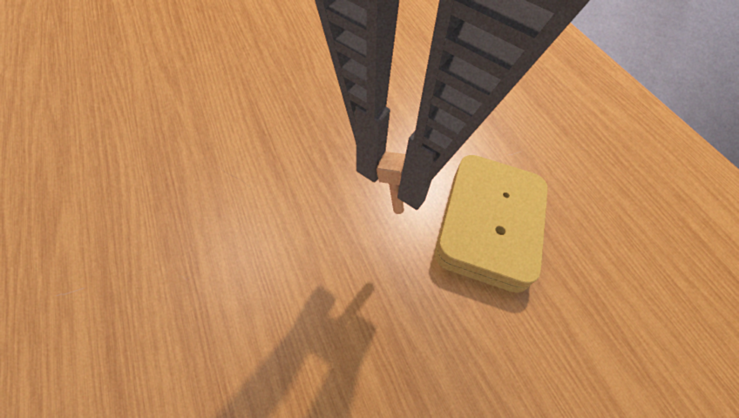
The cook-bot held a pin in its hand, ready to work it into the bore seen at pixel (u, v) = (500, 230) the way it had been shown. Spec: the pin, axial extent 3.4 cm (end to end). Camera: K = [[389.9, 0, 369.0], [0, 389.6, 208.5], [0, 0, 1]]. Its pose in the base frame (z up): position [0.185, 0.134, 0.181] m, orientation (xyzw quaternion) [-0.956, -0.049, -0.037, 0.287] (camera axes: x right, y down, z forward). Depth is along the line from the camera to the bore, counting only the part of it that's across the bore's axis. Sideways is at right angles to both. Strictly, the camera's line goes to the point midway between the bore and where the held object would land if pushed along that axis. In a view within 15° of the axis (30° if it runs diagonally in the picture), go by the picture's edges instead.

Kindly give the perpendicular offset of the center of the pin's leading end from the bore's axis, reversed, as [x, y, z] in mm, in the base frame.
[56.1, 6.7, 0.0]
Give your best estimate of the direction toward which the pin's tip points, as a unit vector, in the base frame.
[0.24, 0.00, -0.97]
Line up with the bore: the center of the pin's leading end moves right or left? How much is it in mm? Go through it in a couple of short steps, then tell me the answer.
Tip at (398, 209), bore at (500, 230)
Gap along the axis ≈ 18.1 mm
Pushed straight in, it lands at (392, 229)
Its miss has a component of 95.6 px left
Scale that way ≈ 2.0 px/mm
Offset = 95.6 / 2.0 = 47.8 mm
=> Right, 47.8 mm
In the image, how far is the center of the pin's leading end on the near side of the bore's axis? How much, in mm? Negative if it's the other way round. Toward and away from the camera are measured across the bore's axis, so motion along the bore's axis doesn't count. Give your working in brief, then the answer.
Tip at (398, 209), bore at (500, 230)
Gap along the axis ≈ 18.1 mm
Pushed straight in, it lands at (392, 229)
Its miss has a component of 48.7 px to the near side
Scale that way ≈ 1.62 px/mm
Offset = 48.7 / 1.62 = 30.1 mm
=> +30.1
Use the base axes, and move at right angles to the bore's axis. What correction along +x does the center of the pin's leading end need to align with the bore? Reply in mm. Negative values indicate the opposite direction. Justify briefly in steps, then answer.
Move right ≈ 47.8 mm, along [0.90, -0.43, 0.00]
Move to the far side ≈ 30.1 mm, along [0.43, 0.90, 0.00]
x: 47.8 × 0.9 + 30.1 × 0.43 = 56.0 mm
=> +56.0
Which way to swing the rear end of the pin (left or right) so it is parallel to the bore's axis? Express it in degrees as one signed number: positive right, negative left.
+13
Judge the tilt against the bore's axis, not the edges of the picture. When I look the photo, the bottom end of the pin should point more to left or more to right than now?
left
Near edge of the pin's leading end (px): (396, 214)
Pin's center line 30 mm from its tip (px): (392, 168)
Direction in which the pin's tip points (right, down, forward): [0.14, 0.56, 0.82]
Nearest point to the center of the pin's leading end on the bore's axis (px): (514, 211)
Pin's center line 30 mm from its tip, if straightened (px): (410, 169)
